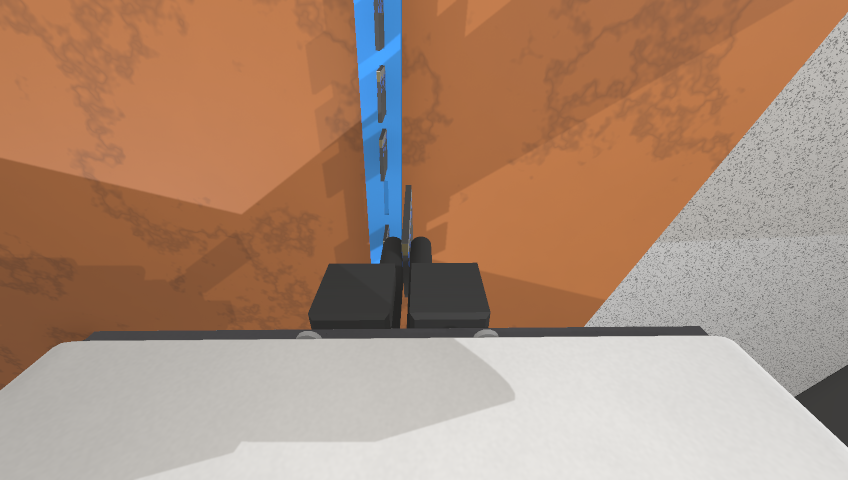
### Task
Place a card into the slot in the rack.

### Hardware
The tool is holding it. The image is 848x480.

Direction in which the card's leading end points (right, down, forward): [0.00, -0.65, 0.76]
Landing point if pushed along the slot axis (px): (413, 142)
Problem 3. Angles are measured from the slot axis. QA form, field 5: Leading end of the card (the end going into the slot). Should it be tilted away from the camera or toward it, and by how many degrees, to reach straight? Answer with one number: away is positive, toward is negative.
6°
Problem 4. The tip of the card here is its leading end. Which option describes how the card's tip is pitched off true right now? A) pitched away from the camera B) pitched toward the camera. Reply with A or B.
B
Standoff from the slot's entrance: 83 mm
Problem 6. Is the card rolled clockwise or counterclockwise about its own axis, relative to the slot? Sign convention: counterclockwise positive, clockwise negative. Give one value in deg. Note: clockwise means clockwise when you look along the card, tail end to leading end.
2
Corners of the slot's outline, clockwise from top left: (383, 180), (388, 180), (388, 214), (384, 214)
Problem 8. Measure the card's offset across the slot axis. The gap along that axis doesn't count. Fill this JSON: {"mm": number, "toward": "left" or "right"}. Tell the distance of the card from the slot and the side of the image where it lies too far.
{"mm": 12, "toward": "right"}
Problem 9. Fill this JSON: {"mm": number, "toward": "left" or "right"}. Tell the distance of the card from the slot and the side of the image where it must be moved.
{"mm": 12, "toward": "left"}
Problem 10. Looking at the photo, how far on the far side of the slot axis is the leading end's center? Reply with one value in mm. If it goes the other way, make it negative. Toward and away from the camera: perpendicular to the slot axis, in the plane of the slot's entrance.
-39
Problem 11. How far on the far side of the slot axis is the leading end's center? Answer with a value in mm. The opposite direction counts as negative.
-39
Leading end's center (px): (409, 212)
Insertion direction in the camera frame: [-0.01, -0.56, 0.83]
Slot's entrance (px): (386, 198)
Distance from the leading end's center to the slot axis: 41 mm
